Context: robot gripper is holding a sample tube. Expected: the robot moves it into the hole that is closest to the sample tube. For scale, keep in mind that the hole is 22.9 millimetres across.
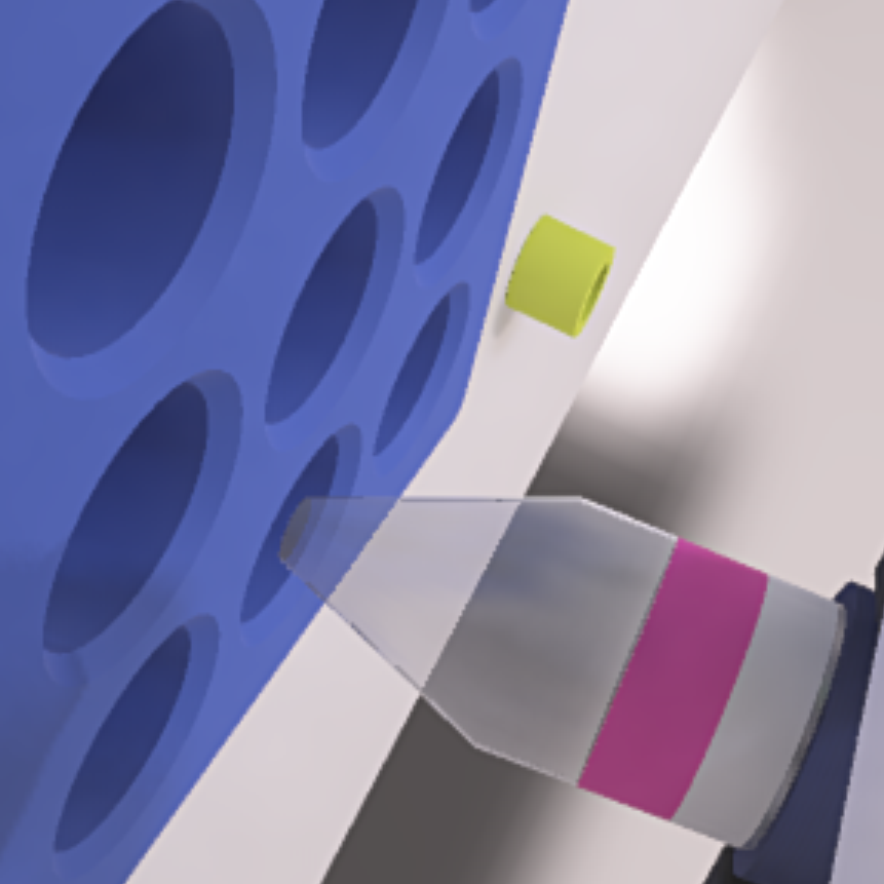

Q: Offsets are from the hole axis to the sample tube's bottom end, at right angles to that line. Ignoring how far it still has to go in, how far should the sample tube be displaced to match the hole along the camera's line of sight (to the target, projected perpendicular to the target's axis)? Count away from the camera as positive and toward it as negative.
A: +4.4 mm

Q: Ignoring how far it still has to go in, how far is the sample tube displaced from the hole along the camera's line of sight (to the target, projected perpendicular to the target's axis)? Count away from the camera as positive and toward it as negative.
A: -4.4 mm

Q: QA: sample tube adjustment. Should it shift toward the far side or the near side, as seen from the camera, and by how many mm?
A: Far side, 4.4 mm

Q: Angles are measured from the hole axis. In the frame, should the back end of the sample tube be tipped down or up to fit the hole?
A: down

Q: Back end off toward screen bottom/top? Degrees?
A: Toward screen top, 2°

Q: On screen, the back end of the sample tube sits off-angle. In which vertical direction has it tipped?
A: Up

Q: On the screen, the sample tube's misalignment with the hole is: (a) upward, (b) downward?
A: (a) upward

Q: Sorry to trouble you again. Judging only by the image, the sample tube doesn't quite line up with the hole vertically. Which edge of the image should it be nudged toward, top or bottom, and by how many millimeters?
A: Bottom, 4.3 mm

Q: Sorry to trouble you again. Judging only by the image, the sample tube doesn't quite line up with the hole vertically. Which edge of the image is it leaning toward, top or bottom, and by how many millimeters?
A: Top, 4.3 mm
